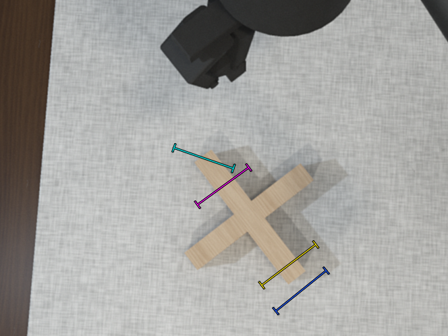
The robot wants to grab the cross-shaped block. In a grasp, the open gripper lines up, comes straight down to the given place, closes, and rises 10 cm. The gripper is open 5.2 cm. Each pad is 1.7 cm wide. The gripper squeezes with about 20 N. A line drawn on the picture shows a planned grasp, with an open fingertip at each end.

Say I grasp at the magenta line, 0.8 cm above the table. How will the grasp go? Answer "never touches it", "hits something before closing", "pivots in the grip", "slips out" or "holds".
holds
